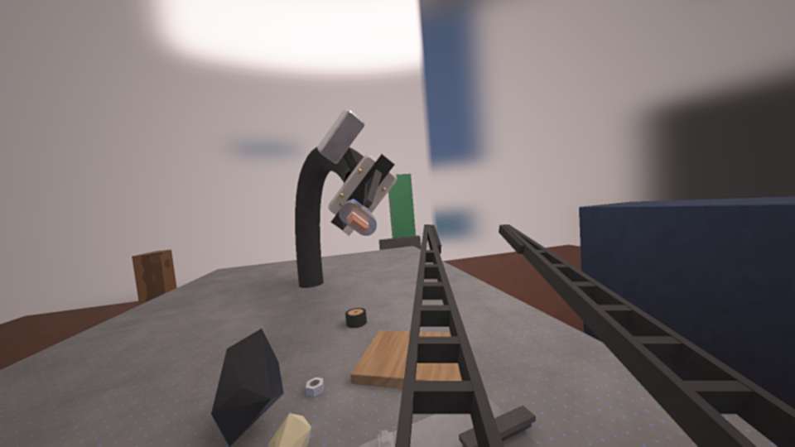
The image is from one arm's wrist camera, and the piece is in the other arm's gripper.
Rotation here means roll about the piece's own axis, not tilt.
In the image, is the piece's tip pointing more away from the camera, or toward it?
Toward

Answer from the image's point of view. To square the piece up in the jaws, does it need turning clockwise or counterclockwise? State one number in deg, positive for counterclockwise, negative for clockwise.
2
